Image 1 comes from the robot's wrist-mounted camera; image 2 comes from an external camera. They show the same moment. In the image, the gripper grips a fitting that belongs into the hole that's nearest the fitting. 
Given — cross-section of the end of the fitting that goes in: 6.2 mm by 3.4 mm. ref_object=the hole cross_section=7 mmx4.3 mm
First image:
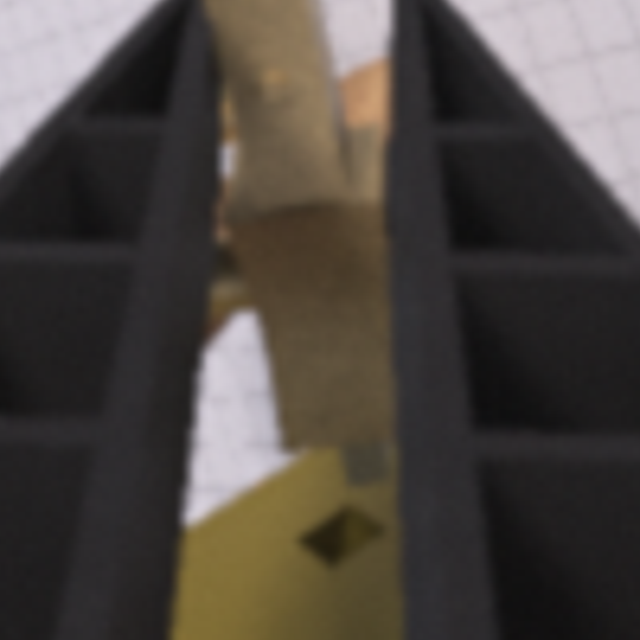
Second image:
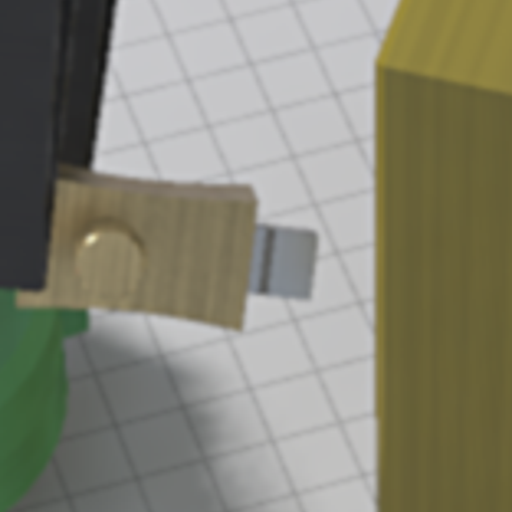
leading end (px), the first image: [369, 461]
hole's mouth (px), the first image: [341, 535]
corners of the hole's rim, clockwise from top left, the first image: [293, 540], [349, 502], [388, 530], [332, 569]
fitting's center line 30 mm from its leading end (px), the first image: [296, 137]
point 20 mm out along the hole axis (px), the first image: [370, 343]
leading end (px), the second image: [314, 265]
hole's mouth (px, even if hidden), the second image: [401, 296]
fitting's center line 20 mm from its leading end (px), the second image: [99, 240]
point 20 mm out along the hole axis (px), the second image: [195, 250]
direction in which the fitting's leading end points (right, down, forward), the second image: [0.99, 0.10, 0.14]
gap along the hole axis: 9 mm
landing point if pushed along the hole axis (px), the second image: [405, 286]
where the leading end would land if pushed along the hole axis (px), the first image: [355, 544]

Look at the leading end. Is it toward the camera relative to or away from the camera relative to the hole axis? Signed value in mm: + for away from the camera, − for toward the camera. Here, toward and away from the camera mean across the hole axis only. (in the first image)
-1

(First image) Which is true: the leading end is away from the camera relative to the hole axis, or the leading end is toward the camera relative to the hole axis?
toward

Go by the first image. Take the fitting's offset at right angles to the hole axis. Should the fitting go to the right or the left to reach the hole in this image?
The left

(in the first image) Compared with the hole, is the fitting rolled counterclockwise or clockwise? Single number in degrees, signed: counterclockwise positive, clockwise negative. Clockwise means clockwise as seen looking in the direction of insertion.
42

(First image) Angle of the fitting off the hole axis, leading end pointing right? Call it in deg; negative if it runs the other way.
18

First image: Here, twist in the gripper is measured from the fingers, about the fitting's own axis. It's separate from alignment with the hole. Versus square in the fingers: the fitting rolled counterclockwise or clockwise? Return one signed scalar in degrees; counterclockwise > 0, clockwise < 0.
0

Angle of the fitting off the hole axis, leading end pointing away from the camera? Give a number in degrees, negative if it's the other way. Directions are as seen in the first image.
-1

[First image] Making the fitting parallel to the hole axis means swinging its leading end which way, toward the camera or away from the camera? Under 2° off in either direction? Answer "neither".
neither
